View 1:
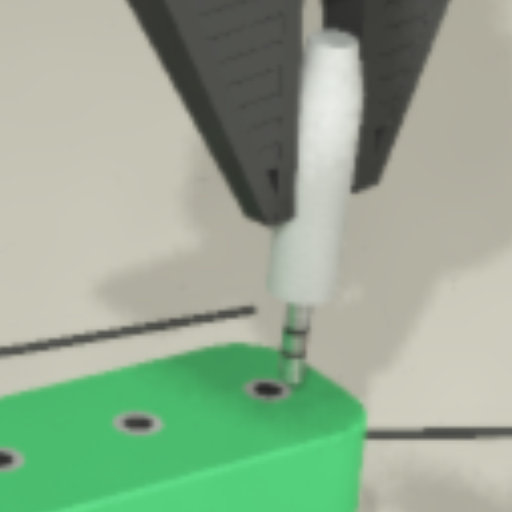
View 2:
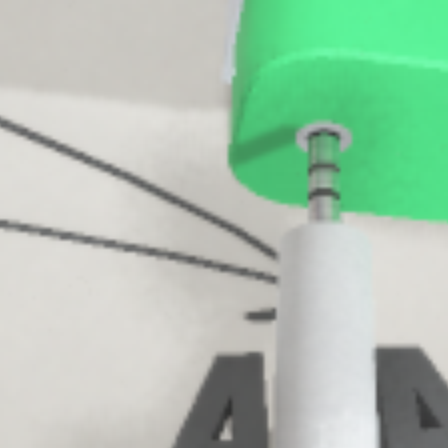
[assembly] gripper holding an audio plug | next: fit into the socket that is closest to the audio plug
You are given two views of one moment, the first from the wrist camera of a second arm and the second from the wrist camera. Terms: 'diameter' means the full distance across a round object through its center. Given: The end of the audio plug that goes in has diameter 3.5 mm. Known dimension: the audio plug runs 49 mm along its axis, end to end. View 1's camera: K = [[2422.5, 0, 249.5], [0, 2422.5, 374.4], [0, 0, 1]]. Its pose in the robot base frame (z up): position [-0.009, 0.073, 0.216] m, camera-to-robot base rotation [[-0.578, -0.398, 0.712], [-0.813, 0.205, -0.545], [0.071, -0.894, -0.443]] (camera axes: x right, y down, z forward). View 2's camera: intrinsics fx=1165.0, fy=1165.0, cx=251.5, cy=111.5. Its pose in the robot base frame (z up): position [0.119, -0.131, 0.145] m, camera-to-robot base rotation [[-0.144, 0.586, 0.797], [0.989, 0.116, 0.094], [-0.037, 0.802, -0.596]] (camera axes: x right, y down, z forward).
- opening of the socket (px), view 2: (323,138)

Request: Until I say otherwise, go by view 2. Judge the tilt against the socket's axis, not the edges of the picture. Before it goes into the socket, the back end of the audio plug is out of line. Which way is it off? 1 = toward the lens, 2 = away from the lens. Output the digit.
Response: 1
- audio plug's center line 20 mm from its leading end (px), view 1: (306,248)
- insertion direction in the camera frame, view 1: [-0.07, 0.89, 0.44]
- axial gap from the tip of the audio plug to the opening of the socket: 3.0 mm
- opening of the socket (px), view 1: (267,389)

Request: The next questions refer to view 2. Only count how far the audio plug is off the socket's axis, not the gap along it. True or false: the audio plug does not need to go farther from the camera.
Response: False

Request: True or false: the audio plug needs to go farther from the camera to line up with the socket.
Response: True
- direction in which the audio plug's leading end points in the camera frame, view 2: [0.03, -0.77, 0.63]
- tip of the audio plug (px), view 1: (289,380)
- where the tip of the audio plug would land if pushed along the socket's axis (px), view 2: (323,119)
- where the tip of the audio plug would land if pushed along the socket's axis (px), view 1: (288,399)
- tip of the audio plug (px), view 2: (323,140)
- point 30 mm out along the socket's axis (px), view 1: (284,187)
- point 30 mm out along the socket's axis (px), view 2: (323,384)
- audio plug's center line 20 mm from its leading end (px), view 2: (324,298)

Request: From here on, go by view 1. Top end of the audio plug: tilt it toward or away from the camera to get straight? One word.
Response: away

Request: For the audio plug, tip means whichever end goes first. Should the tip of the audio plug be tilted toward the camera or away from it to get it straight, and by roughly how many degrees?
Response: Toward the camera, 2°
